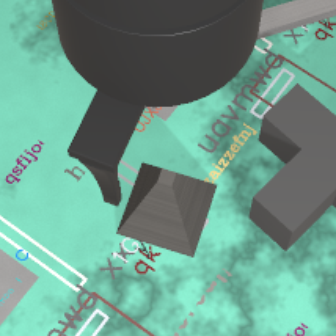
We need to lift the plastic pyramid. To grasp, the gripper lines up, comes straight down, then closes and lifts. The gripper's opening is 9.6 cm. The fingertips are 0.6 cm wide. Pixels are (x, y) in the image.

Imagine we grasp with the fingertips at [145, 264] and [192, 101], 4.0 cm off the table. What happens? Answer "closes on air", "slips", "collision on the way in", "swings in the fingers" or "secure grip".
secure grip
